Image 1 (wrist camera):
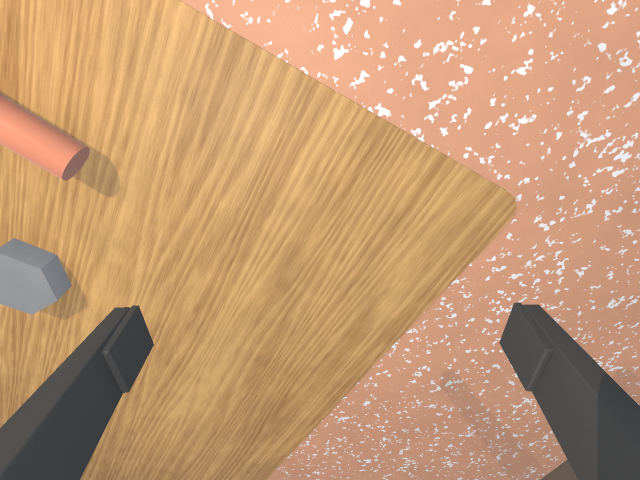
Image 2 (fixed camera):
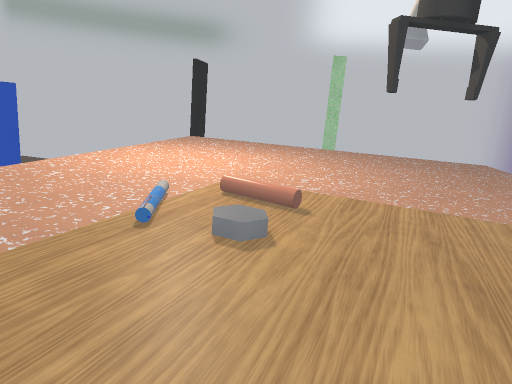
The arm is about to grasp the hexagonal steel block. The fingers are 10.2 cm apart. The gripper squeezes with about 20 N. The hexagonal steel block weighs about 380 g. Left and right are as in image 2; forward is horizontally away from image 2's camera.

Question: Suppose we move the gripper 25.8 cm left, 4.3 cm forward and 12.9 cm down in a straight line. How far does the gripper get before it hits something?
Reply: All the way
